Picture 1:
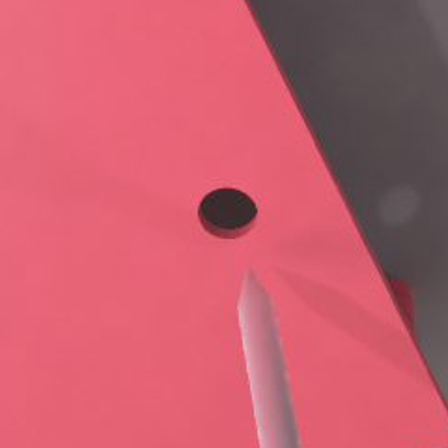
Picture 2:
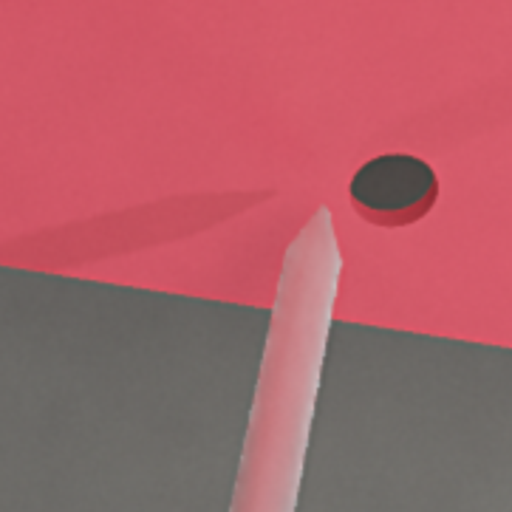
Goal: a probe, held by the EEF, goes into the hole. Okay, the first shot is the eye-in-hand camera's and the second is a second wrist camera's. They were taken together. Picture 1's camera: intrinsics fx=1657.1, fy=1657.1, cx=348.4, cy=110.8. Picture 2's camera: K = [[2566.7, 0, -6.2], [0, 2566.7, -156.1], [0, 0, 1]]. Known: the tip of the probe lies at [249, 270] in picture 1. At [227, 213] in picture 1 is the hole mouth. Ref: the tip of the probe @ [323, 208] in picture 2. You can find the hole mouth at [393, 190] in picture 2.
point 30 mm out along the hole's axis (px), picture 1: [203, 393]
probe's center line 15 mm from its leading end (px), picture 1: [268, 376]
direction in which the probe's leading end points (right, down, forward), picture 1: [-0.17, -0.59, 0.79]
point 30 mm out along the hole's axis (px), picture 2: [462, 490]
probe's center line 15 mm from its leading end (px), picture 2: [293, 355]
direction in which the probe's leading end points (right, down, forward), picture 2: [0.23, -0.50, 0.84]
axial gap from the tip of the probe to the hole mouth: 3 mm
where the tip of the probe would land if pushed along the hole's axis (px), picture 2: [318, 180]
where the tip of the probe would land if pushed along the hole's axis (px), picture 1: [251, 253]
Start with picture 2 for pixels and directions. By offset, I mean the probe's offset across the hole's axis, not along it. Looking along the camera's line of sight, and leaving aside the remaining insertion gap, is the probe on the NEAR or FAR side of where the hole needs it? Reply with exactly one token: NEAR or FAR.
NEAR
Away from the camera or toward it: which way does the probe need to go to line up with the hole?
away
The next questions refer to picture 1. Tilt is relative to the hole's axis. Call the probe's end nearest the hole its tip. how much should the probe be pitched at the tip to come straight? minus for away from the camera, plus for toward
-8°
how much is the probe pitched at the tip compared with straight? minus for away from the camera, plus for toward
+8°
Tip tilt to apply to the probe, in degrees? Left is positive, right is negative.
-11°
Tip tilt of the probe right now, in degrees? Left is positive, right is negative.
+11°
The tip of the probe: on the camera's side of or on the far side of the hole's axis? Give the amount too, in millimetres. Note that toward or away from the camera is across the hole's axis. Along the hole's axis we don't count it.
4 mm to the far side
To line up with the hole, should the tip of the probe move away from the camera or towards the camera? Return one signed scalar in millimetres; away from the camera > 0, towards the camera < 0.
-4
